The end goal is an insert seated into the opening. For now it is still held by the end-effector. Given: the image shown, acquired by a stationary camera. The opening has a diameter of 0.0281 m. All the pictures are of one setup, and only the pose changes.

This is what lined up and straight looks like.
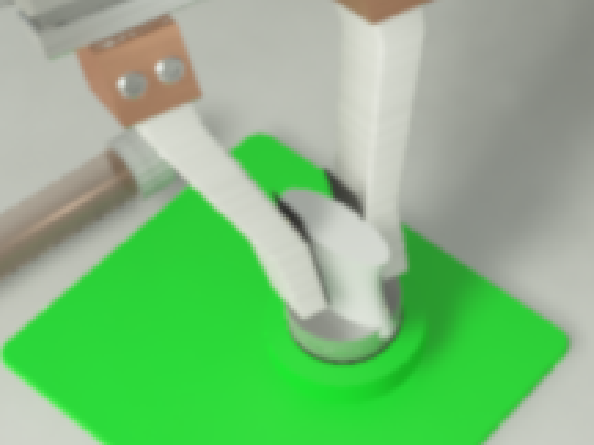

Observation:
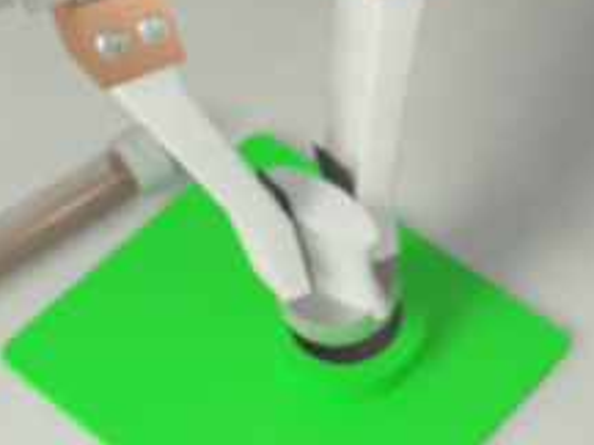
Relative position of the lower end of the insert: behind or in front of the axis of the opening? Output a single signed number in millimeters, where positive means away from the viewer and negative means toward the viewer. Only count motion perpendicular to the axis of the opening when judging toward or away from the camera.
-5.0
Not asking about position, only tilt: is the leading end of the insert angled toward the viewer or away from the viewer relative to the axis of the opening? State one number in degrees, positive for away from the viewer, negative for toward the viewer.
2
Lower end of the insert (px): (340, 296)
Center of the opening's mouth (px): (345, 316)
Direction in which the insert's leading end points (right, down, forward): [0.05, 0.50, 0.86]

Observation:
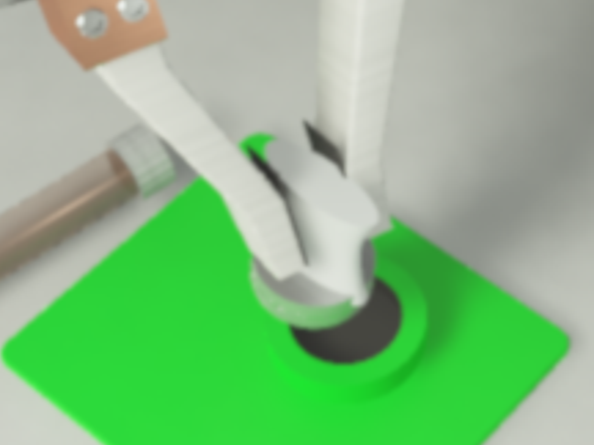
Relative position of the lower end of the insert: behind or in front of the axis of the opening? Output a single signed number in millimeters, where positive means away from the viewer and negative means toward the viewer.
-2.8
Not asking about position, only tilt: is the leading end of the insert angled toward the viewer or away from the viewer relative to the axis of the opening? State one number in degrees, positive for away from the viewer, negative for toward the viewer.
1
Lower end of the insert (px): (312, 280)
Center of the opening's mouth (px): (345, 316)
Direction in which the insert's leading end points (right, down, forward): [-0.13, 0.53, 0.84]

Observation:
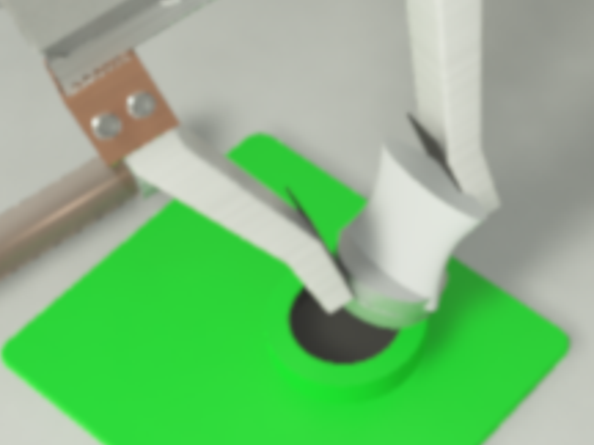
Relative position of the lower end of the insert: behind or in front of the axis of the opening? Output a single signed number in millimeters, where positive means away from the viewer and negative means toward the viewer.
2.9
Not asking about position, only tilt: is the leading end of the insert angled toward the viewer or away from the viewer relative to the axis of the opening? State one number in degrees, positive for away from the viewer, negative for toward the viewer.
-12
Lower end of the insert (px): (378, 288)
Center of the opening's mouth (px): (345, 316)
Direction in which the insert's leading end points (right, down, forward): [-0.38, 0.67, 0.63]

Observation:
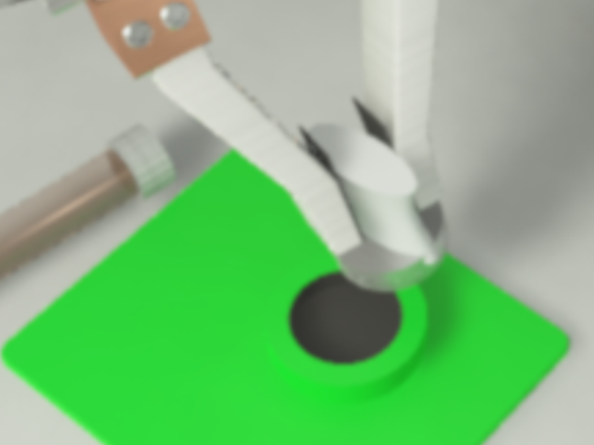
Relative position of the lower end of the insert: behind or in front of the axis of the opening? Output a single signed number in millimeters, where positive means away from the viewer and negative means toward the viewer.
10.1
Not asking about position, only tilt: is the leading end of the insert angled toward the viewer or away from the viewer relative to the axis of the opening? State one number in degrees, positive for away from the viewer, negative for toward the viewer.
4
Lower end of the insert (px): (392, 243)
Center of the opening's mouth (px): (345, 316)
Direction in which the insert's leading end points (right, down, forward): [0.16, 0.45, 0.88]

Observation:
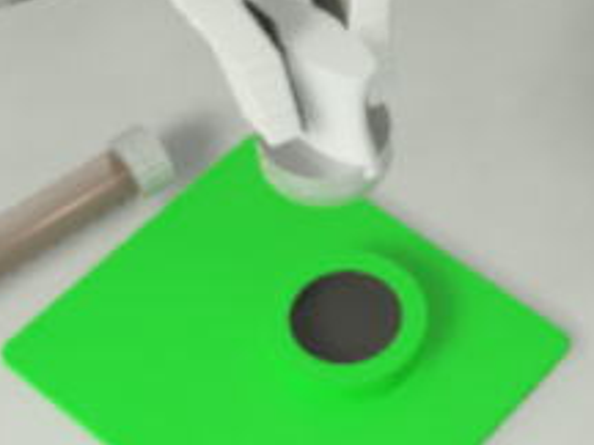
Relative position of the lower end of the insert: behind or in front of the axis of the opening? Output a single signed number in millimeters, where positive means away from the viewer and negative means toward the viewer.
-0.2
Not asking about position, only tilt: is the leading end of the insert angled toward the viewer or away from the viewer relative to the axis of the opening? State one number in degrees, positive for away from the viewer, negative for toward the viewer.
0
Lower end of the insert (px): (327, 157)
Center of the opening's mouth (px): (345, 316)
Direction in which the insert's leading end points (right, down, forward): [0.00, 0.54, 0.84]

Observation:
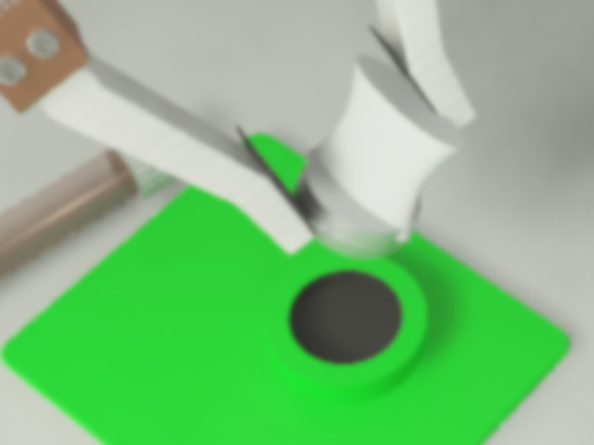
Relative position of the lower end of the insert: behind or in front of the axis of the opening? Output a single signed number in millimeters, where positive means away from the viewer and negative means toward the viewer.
5.0
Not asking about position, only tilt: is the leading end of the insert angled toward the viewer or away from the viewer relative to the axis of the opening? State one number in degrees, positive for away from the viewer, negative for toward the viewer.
-6
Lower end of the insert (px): (348, 214)
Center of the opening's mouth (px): (345, 316)
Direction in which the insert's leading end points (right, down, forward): [-0.41, 0.61, 0.68]

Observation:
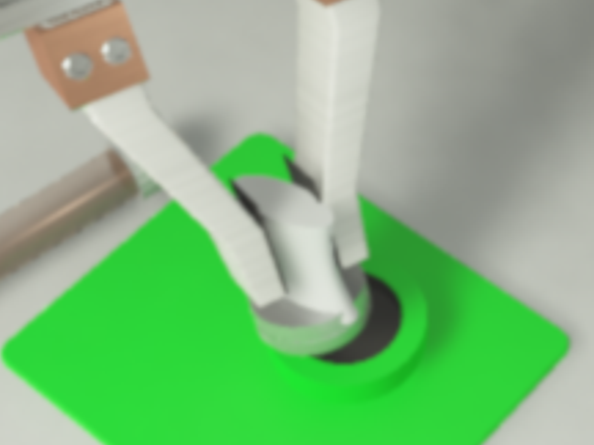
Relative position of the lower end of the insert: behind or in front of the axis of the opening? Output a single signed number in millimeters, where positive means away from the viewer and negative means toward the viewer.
-2.2
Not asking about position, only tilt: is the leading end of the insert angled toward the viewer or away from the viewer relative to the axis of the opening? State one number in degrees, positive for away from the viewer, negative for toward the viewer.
-14
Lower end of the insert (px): (314, 316)
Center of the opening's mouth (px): (345, 316)
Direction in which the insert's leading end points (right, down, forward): [0.14, 0.70, 0.70]
